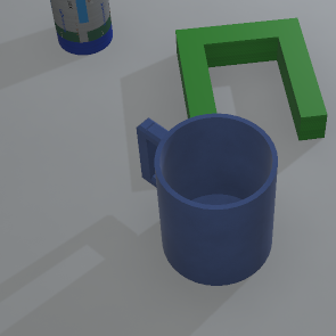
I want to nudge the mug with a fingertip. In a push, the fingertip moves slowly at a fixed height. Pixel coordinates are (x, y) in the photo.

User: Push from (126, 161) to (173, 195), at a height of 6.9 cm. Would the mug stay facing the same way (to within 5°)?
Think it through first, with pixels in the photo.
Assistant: In the photo, it goes mostly right.
The center of mass is at (210, 201). Projected to the push's height, it's at (209, 174).
The push's line passes below the center of mass.
Pushing right, below the center of mass, turns it counterclockwise.
Answer: No.
